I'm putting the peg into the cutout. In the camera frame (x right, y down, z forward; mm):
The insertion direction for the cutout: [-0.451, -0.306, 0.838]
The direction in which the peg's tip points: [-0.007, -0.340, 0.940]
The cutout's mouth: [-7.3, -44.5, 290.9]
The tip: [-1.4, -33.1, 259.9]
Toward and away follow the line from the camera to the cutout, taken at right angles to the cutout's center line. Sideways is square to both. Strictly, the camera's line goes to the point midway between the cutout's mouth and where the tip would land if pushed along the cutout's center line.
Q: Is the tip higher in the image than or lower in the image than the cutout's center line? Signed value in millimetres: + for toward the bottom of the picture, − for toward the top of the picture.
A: 4.3

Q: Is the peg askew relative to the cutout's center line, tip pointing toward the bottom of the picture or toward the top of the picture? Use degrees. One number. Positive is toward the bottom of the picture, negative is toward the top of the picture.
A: -11.1

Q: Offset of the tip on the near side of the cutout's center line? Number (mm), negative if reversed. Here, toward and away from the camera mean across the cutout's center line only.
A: 8.6

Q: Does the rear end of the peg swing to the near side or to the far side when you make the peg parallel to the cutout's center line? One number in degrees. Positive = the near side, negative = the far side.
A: -24.1
